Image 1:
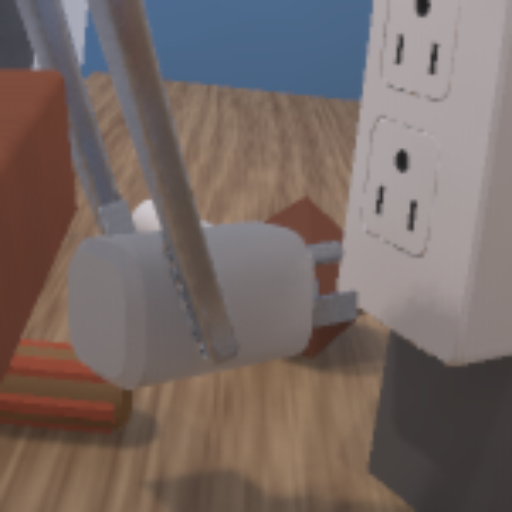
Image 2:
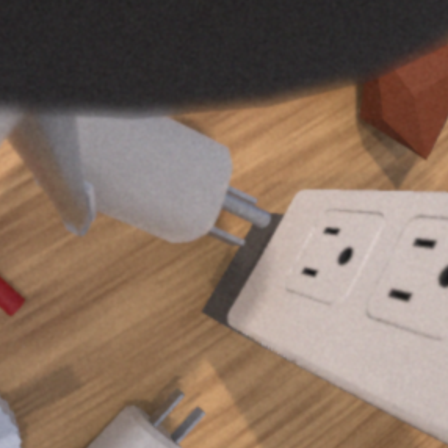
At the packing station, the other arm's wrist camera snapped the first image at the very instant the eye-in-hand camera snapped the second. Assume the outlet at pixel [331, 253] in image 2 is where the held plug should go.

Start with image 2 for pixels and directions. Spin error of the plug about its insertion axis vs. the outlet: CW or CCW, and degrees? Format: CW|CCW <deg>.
CCW 9
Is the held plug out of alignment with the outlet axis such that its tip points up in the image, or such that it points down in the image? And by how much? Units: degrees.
9° up
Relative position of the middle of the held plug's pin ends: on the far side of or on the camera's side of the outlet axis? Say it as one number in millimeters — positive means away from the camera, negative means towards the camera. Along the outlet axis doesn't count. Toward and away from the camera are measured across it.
19.9
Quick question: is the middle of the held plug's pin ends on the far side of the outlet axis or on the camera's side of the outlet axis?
Far side
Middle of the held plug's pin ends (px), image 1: (337, 276)
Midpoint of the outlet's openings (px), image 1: (398, 186)
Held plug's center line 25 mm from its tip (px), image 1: (249, 291)
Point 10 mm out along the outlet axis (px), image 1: (362, 187)
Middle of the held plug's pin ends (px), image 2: (255, 222)
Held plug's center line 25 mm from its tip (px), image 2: (179, 186)
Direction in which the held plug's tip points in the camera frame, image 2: [0.89, 0.38, 0.24]
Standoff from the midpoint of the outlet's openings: 14.1 mm
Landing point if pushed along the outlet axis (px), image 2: (290, 247)
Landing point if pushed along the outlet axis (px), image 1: (387, 271)
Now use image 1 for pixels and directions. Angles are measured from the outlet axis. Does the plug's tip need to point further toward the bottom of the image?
Yes
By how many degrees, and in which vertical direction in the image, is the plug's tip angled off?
3° up
